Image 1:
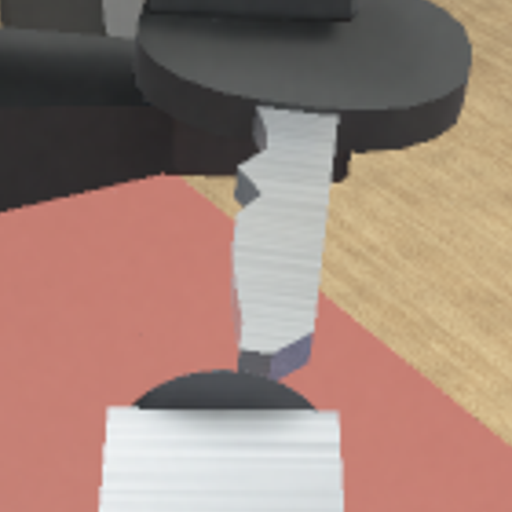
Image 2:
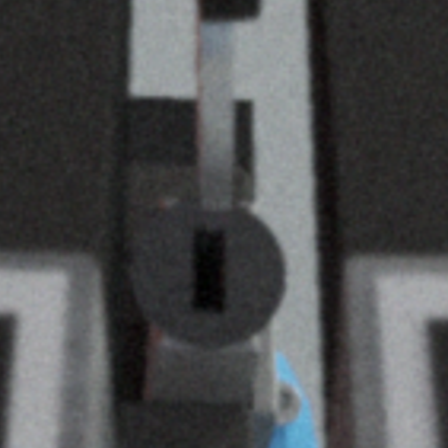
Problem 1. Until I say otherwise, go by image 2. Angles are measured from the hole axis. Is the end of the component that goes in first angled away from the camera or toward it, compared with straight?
toward
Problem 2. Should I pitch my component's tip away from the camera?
Yes.
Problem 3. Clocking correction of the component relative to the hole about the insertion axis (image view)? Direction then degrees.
CW 5 deg
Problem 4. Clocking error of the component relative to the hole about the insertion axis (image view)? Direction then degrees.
CCW 5 deg
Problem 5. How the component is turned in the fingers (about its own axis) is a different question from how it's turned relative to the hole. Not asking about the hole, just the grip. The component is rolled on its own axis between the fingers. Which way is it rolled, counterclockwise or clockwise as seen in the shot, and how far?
Counterclockwise, 5°
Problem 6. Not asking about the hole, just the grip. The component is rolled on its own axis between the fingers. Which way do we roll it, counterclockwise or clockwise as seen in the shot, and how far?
Clockwise, 5°
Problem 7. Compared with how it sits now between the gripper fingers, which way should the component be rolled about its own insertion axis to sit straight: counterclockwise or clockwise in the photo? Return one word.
clockwise
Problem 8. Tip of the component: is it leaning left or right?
Right.
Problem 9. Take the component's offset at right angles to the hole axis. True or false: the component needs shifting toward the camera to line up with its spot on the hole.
True
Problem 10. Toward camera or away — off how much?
1.7 mm away from the camera.
